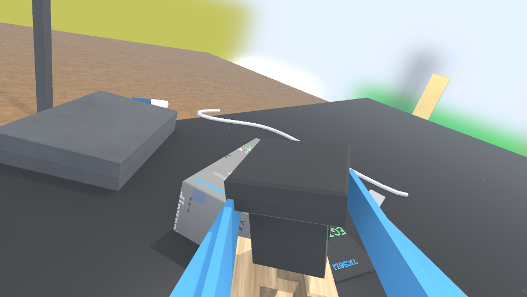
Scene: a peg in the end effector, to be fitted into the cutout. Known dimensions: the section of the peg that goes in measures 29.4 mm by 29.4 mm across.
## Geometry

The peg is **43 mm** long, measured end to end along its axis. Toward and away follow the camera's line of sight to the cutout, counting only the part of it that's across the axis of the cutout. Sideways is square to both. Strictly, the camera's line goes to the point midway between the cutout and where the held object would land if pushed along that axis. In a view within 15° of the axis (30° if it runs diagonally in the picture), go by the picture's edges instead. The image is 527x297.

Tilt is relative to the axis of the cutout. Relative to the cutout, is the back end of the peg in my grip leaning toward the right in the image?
No
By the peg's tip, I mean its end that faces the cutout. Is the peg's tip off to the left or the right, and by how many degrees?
The right, 17°
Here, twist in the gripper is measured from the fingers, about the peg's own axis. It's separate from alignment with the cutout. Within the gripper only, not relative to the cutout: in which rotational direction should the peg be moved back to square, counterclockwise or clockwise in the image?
Counterclockwise
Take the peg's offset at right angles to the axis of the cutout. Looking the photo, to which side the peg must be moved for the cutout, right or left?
Right
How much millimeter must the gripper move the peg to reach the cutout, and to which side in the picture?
5.0 mm to the right
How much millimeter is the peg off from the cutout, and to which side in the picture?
5.0 mm to the left
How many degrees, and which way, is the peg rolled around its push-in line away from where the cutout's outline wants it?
17° clockwise.
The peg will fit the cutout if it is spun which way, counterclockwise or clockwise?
counterclockwise
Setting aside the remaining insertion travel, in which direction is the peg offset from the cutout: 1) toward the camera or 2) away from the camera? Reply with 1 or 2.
2
